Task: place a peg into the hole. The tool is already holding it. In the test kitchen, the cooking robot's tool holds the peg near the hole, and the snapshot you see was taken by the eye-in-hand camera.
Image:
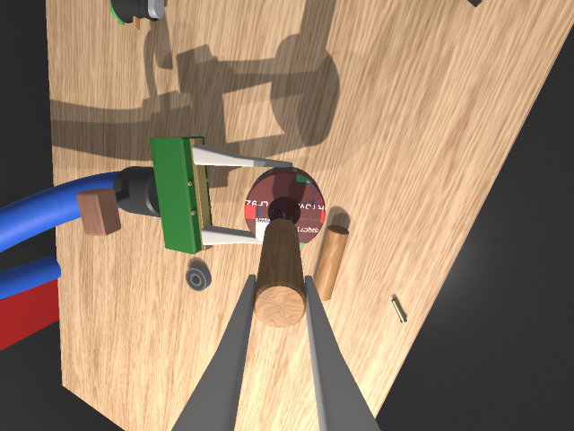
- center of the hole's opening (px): (284, 212)
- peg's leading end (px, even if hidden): (281, 233)
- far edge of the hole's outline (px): (283, 228)
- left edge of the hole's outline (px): (267, 211)
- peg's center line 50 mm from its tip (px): (280, 261)
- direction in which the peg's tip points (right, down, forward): [-0.01, -0.31, 0.95]
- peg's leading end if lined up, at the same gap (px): (283, 222)
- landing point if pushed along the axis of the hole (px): (282, 222)
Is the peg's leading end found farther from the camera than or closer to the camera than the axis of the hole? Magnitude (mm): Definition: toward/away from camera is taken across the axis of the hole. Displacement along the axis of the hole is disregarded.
farther, 10.0 mm
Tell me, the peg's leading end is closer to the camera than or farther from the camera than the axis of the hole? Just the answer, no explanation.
farther
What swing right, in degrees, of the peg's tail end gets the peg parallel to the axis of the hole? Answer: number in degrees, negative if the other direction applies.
-1
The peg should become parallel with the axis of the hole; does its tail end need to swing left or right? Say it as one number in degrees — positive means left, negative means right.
1
